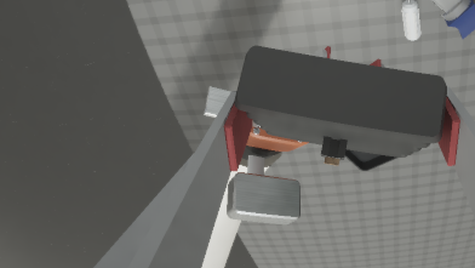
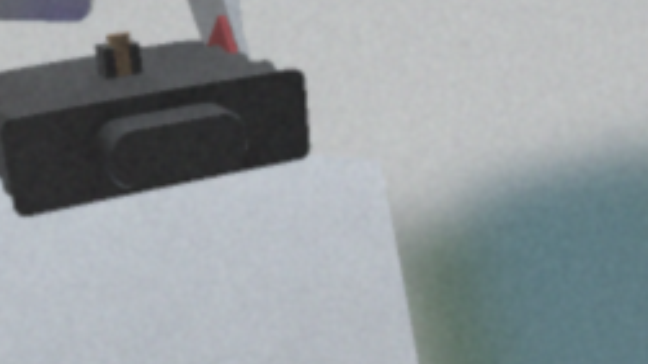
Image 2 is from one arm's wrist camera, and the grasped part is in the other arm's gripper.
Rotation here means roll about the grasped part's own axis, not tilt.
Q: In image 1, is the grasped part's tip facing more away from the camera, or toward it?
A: away
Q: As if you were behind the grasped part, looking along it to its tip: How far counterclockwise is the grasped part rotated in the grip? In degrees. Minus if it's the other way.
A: -11
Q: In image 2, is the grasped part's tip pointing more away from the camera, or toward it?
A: toward
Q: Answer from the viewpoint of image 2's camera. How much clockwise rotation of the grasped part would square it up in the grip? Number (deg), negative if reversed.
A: 11
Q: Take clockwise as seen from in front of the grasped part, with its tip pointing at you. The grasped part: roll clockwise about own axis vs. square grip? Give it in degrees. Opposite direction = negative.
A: -11
